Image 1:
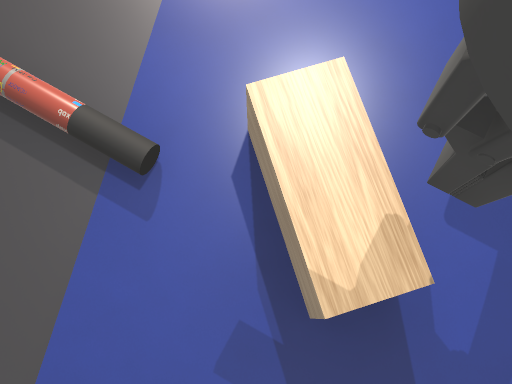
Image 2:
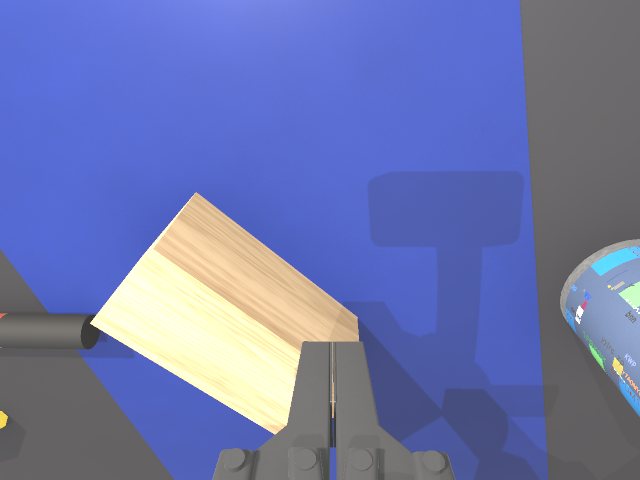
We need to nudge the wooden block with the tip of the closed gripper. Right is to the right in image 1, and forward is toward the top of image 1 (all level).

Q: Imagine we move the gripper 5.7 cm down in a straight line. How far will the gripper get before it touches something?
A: About 4.3 cm
